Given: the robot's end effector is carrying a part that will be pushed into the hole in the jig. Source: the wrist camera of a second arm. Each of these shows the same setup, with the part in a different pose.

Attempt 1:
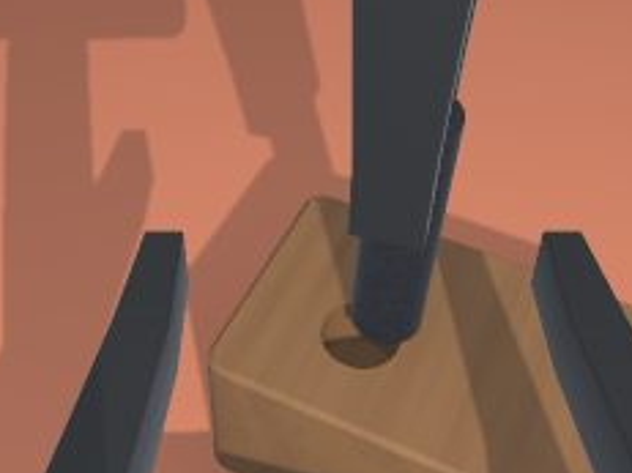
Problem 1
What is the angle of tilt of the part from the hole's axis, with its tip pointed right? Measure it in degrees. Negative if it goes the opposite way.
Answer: 0
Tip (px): (385, 314)
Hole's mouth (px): (360, 334)
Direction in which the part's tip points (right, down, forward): [-0.03, 0.70, 0.71]

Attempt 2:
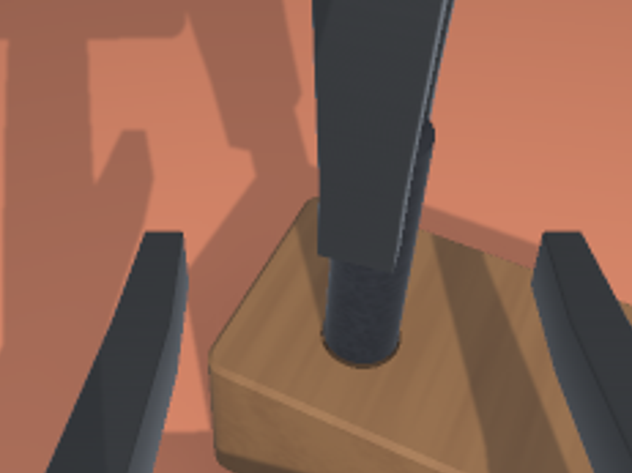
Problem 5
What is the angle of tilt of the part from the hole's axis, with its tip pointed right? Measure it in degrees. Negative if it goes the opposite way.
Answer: 0
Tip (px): (361, 332)
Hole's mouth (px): (360, 334)
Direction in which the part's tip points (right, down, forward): [-0.03, 0.70, 0.71]

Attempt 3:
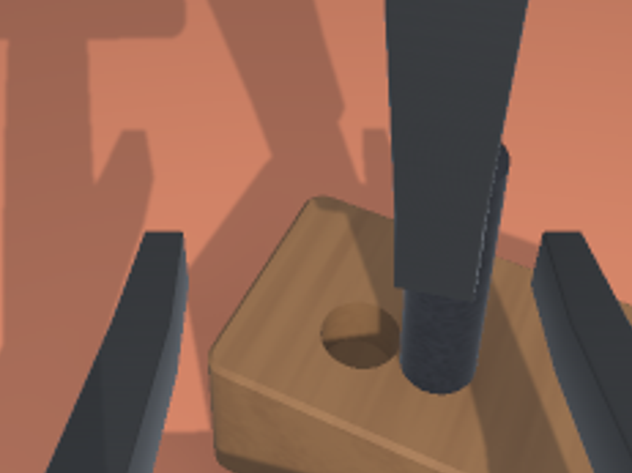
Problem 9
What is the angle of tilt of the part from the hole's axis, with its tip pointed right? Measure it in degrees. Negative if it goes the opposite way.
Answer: +4
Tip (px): (437, 361)
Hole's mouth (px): (360, 334)
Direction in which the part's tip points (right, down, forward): [0.04, 0.72, 0.69]

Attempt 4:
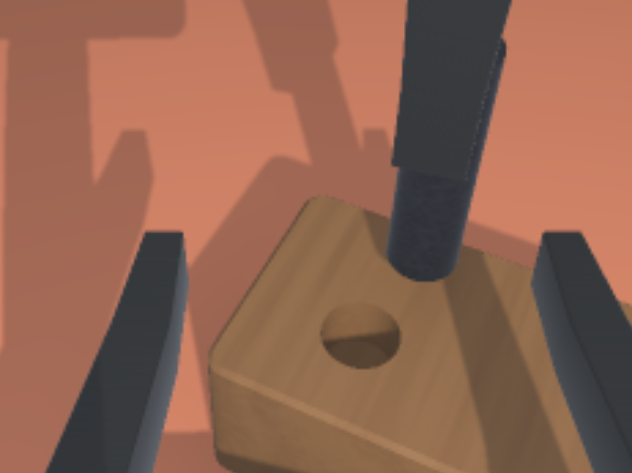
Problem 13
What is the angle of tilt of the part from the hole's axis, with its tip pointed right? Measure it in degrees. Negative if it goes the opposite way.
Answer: 0
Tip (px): (421, 253)
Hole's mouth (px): (360, 334)
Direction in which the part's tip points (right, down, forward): [-0.02, 0.69, 0.72]

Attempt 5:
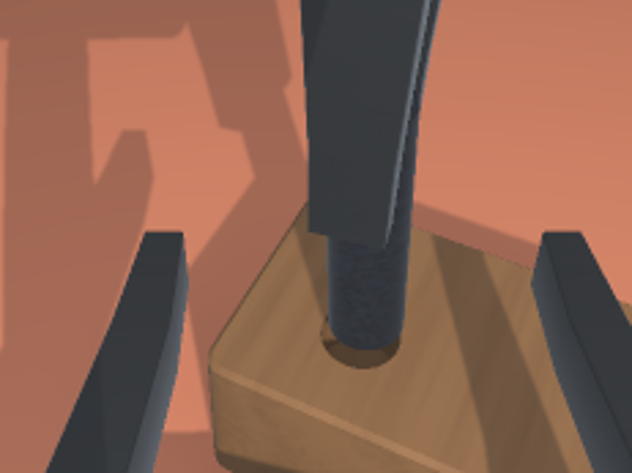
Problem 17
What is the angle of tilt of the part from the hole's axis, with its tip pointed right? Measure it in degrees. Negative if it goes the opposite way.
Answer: +4
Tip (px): (366, 319)
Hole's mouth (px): (360, 334)
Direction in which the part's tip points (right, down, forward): [0.03, 0.73, 0.69]

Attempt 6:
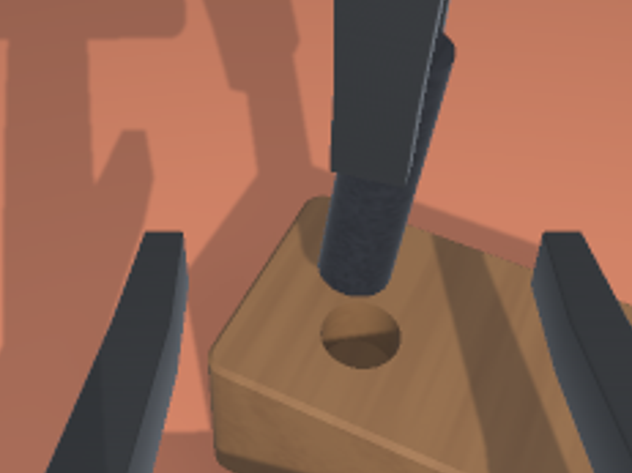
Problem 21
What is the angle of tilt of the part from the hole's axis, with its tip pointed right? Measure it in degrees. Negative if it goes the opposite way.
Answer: -5
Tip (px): (354, 267)
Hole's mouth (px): (360, 334)
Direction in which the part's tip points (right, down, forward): [-0.12, 0.72, 0.69]

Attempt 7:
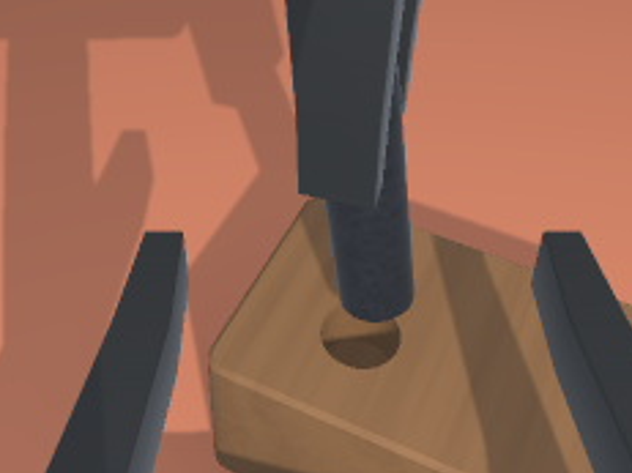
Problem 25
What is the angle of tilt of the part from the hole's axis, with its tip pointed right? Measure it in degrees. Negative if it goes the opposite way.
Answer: +10
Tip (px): (376, 293)
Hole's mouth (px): (360, 334)
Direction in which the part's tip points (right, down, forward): [0.13, 0.75, 0.65]
